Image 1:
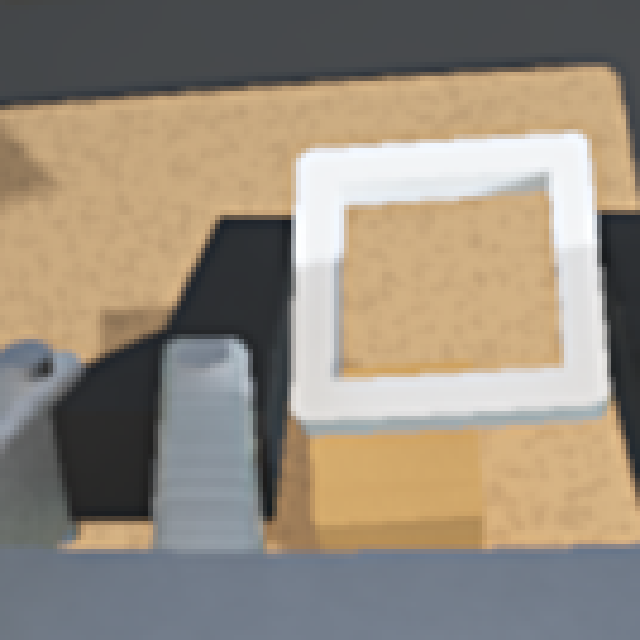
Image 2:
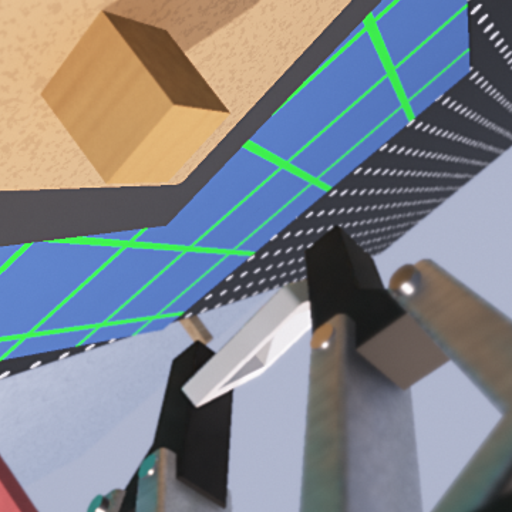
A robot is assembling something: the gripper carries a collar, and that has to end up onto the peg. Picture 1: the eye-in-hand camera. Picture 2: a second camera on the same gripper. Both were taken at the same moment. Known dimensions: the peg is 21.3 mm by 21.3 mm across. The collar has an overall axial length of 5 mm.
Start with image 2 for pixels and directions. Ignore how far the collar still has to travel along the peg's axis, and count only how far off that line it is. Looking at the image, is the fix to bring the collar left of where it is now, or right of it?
The fix is to bring it right.
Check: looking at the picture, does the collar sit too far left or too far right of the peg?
Too far left
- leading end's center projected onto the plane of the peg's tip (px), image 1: x=452, y=435
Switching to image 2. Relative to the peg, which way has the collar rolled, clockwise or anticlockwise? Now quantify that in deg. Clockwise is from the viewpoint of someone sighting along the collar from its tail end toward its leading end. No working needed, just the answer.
clockwise, 2.8°
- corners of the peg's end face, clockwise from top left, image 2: x=173, y=105, x=230, y=113, x=167, y=182, x=106, y=183
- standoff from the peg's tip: 40 mm
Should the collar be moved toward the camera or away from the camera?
toward the camera
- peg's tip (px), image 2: x=170, y=147
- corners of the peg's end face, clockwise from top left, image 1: x=308, y=370, x=471, y=359, x=485, y=514, x=314, y=526
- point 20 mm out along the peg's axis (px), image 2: x=229, y=225
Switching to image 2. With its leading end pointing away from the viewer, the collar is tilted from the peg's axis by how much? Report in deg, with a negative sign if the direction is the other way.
2.5
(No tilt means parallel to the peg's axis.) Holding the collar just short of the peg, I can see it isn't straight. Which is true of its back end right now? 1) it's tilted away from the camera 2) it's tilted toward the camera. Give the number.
2
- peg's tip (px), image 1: x=394, y=441
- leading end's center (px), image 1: x=449, y=291
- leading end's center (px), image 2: x=263, y=326
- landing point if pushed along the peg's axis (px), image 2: x=148, y=172
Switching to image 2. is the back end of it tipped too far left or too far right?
right
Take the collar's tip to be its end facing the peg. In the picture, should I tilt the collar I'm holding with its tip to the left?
No
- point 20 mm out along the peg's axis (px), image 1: x=386, y=377
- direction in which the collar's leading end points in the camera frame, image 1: [0.06, 0.49, 0.87]
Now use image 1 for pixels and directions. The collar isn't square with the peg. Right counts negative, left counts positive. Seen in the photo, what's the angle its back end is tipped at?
4.3°
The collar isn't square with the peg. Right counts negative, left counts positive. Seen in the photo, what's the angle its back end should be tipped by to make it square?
-4.3°
